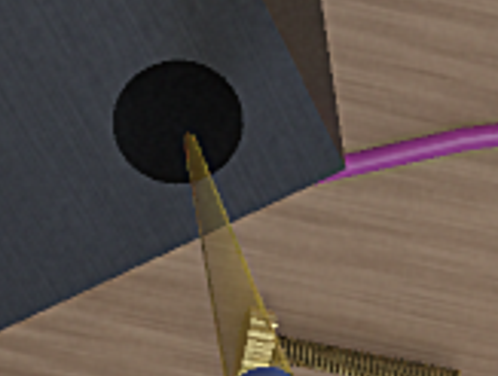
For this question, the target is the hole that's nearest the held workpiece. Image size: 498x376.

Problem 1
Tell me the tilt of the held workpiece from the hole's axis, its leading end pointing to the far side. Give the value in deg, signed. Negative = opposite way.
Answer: 1
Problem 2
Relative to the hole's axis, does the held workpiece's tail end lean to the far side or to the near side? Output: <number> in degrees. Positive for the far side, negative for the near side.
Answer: -1
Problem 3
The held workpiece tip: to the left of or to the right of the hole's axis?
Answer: Right
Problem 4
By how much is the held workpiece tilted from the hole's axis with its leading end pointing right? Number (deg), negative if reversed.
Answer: -6
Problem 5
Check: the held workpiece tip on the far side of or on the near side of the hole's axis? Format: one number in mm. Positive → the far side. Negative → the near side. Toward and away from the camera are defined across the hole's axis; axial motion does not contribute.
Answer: 0.4
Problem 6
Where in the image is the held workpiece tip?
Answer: (189, 139)
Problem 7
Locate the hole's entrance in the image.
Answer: (178, 123)
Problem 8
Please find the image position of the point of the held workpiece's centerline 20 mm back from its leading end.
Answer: (215, 231)
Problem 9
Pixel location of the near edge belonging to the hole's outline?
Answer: (177, 59)
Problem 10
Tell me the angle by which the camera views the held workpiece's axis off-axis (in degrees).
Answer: 25
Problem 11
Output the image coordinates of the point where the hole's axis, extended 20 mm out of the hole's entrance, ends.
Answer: (179, 219)
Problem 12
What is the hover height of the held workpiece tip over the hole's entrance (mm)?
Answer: 2.6
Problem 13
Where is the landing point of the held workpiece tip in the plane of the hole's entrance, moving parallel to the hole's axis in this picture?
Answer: (189, 127)
